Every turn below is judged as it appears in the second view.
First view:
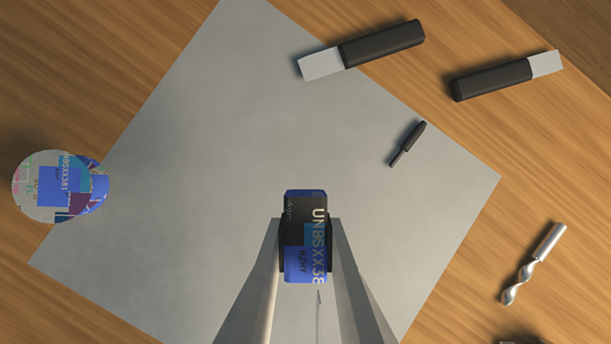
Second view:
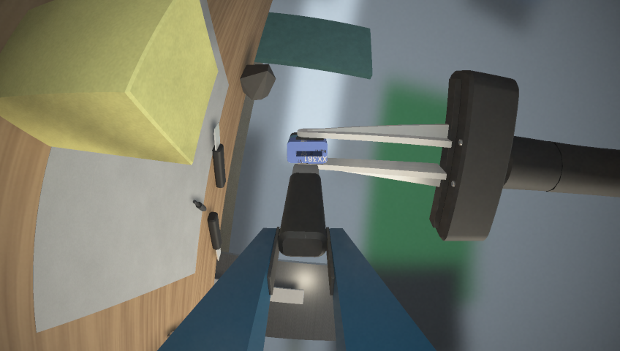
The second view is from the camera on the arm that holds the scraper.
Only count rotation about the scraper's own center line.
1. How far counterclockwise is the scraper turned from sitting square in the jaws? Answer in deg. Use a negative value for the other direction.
-2
